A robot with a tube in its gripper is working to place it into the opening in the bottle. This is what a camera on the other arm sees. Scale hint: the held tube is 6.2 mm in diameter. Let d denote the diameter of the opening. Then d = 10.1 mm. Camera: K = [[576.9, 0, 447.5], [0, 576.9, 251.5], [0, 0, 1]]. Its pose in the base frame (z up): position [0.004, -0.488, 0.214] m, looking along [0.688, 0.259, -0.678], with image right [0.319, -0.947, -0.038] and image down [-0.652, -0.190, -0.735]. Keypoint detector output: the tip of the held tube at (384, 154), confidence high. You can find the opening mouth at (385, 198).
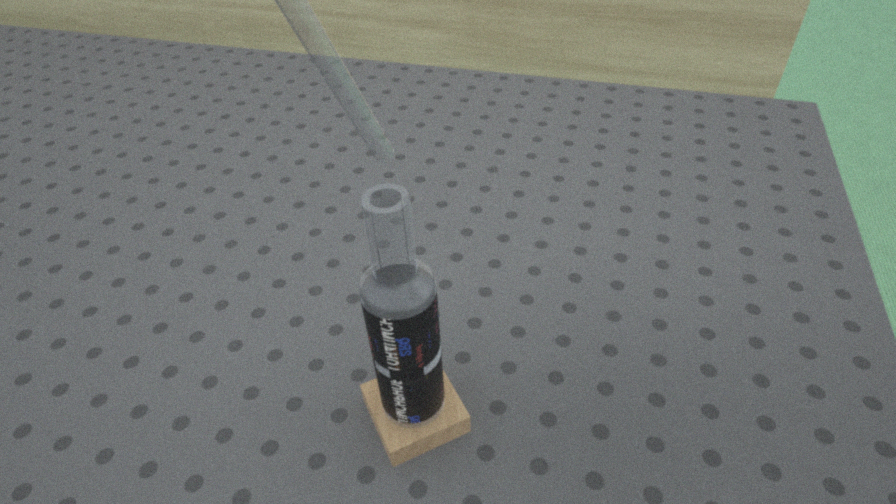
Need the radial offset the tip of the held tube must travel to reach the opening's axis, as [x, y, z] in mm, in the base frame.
[-1.2, 1.0, 0.0]
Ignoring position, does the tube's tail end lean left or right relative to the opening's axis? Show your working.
Leading end at (384, 154)
30 mm back along its center line: (337, 77)
If it were straight, that would be at (371, 54)
The difference has a component of 35.8 px left
At about 3.99 px/mm, that's 35.8 / 3.99 = 9.0 mm
Its tail end leans asin(9.0 / 30) = 17° that way, so its leading end points right
Answer: left
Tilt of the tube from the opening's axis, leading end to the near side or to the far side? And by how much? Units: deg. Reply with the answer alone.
far side, 13°
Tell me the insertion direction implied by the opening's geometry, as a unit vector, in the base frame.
[0.00, 0.00, -1.00]
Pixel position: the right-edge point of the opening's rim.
(401, 195)
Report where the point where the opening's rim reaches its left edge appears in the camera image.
(369, 200)
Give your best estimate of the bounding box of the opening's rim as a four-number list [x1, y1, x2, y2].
[369, 188, 401, 208]
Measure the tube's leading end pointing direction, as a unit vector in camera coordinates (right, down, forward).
[0.30, 0.50, 0.81]
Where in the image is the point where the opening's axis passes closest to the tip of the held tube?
(379, 156)
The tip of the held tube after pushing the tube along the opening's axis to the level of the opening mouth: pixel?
(389, 196)
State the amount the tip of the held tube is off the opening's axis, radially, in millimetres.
1.6 mm
